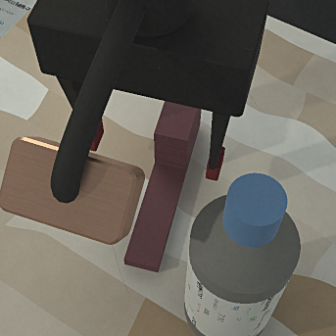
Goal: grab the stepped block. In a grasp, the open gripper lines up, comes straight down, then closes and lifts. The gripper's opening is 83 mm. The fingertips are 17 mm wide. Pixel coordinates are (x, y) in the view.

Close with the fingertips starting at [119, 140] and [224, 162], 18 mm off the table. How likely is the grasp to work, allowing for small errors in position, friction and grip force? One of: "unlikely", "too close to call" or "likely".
likely
